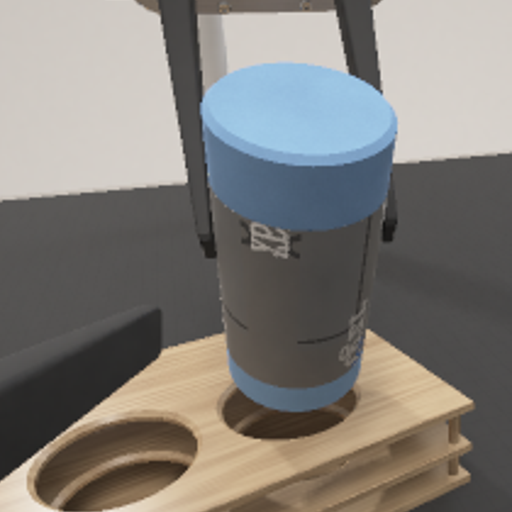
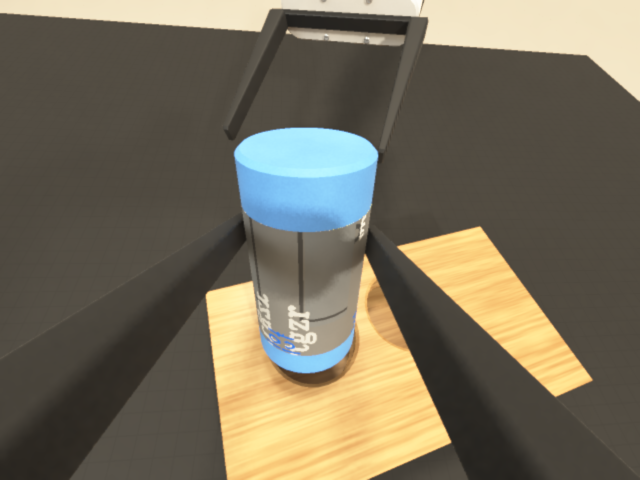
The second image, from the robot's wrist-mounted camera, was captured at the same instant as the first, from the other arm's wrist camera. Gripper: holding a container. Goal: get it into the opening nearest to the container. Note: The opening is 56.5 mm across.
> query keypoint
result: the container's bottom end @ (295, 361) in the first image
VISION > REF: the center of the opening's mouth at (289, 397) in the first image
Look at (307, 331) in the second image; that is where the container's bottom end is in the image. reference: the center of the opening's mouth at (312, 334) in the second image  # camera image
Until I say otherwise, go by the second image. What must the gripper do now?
Swing the container's upper end 8.2° right and 21.0° to the near side, pivoting on its leading end. Move the container 4 mm right and 3 mm to the far side. Then guide it straight in.

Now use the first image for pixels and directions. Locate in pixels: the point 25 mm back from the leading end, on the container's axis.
(296, 319)

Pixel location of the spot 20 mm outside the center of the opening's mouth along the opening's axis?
(284, 355)

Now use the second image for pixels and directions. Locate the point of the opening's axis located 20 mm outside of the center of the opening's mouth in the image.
(315, 325)

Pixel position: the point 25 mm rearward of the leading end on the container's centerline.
(307, 301)

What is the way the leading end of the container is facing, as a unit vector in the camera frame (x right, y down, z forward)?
[-0.02, 0.83, 0.56]

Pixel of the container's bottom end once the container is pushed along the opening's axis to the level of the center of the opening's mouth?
(305, 338)

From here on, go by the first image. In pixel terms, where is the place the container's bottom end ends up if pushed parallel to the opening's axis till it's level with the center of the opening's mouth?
(299, 392)

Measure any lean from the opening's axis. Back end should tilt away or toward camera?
away

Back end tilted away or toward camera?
toward

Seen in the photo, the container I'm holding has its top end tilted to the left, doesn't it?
No

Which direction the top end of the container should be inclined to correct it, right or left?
It should be inclined to the left.
